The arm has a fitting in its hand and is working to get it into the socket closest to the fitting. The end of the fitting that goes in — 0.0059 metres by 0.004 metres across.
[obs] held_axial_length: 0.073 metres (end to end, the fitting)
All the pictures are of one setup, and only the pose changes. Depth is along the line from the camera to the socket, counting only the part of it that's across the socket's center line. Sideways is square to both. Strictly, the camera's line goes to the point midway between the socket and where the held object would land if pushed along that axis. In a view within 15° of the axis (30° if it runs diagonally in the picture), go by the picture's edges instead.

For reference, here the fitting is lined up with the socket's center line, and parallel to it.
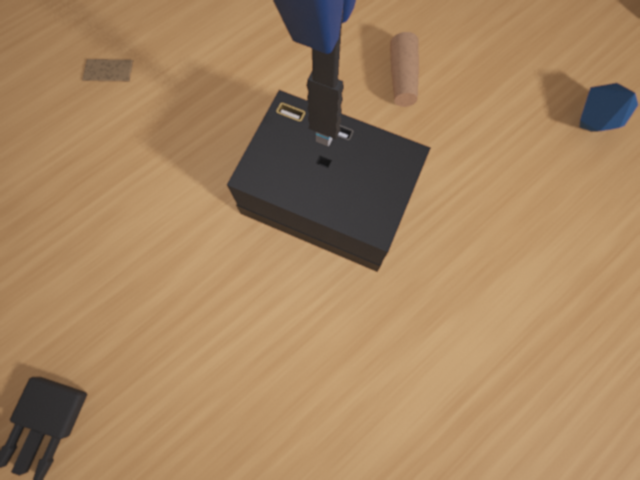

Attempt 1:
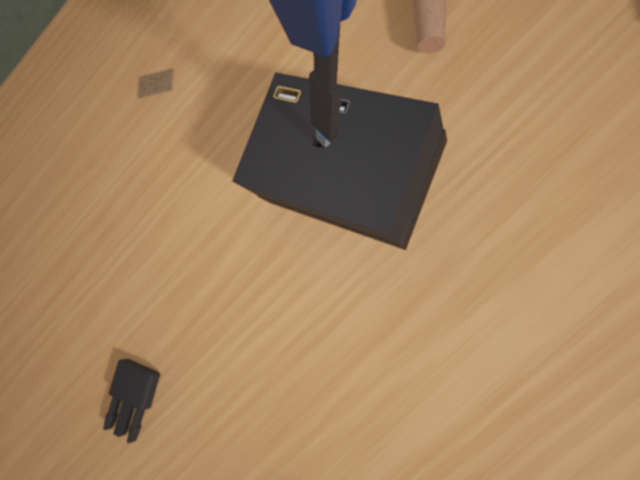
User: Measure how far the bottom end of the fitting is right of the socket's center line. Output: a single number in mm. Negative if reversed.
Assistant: 1.9
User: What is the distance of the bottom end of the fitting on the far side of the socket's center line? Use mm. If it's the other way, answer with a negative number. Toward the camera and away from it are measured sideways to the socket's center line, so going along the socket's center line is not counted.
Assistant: -3.9
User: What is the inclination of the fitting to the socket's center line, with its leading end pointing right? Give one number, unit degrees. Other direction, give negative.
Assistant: -20
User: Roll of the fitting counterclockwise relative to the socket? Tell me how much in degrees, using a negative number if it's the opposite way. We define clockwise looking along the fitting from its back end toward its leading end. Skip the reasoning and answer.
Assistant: -24
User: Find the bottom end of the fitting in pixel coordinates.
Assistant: (324, 140)
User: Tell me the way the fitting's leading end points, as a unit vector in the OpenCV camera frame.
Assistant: [0.00, 0.29, 0.96]

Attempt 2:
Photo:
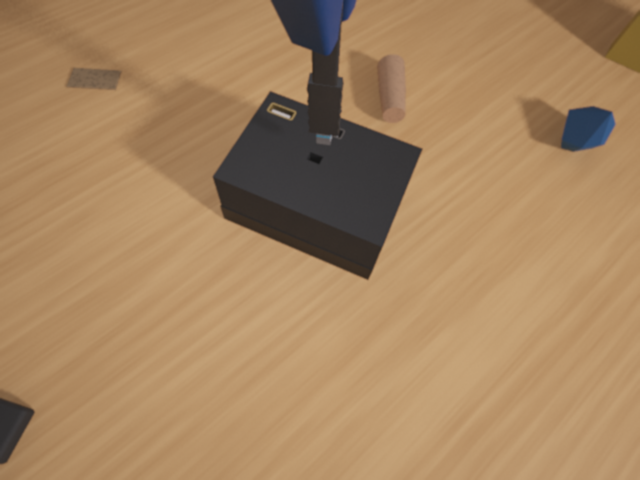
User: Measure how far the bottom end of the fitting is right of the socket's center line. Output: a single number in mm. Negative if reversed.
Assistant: 3.4
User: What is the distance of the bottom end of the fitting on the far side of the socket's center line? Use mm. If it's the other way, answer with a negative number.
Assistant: -1.0
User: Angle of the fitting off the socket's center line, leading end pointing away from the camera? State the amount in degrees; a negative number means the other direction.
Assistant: 9
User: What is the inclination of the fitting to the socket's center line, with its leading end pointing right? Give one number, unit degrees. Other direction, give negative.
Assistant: 3
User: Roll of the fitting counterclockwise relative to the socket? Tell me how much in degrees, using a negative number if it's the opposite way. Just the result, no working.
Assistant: 14
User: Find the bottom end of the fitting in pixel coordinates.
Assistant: (324, 140)
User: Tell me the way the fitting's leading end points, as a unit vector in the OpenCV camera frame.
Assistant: [0.00, 0.29, 0.96]

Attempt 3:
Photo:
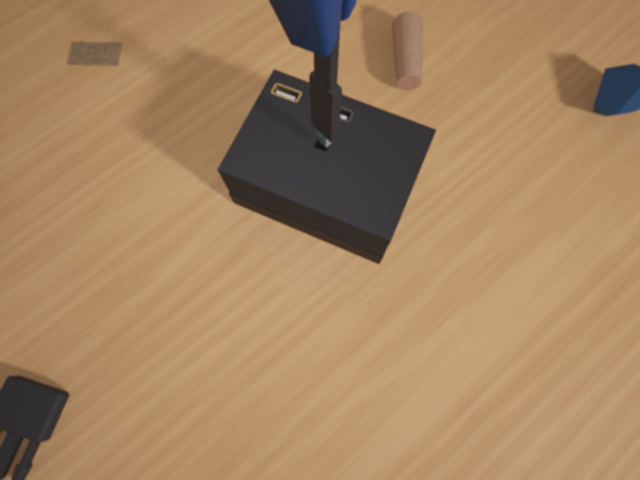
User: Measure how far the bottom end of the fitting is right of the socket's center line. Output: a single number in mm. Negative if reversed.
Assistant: 1.5
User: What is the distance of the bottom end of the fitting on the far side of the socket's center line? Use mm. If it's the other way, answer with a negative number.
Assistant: -1.0
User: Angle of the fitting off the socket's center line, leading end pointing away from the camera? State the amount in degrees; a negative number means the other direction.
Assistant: 0
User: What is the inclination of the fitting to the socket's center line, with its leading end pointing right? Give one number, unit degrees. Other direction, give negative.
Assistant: 0
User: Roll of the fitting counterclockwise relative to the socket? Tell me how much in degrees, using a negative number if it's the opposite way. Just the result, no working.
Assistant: -24
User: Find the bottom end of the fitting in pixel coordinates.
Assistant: (324, 140)
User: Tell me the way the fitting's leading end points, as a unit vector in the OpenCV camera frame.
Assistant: [0.00, 0.29, 0.96]

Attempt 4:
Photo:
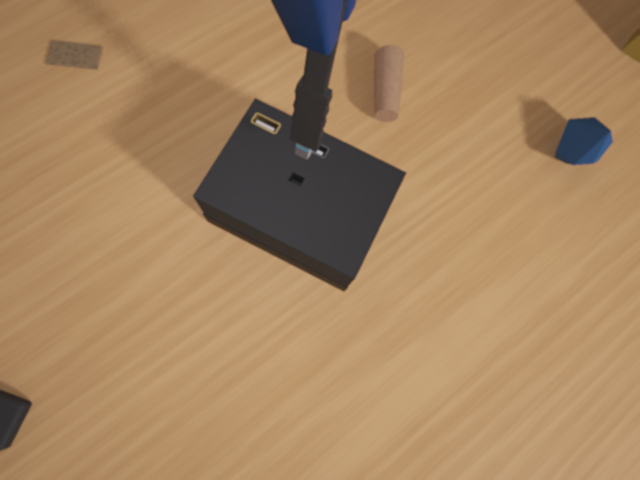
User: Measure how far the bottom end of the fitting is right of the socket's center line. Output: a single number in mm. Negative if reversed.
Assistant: 2.3
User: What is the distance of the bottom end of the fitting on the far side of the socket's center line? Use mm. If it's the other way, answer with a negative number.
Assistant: 4.7
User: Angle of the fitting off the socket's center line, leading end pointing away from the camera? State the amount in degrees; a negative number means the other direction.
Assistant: -8
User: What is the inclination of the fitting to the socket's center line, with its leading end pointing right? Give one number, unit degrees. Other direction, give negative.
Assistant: -3
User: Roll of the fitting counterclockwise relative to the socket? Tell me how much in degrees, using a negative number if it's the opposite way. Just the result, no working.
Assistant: 0
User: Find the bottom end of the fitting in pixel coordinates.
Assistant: (302, 153)
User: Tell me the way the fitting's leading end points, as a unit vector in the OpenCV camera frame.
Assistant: [-0.14, 0.38, 0.92]

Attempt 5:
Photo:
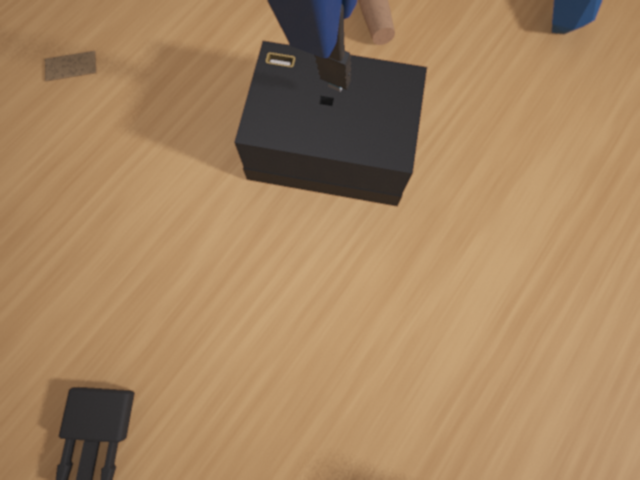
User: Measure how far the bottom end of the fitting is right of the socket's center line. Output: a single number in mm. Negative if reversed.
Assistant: 4.1
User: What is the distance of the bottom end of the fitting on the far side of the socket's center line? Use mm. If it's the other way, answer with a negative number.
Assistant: -0.5
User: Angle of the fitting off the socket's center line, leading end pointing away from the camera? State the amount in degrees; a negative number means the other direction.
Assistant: 22
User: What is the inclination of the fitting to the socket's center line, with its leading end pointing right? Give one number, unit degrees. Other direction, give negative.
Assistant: 4
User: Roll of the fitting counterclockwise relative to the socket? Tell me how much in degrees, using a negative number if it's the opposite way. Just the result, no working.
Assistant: -13
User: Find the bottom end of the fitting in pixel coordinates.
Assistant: (336, 85)
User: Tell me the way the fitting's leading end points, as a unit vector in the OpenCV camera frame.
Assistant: [0.07, -0.09, 0.99]
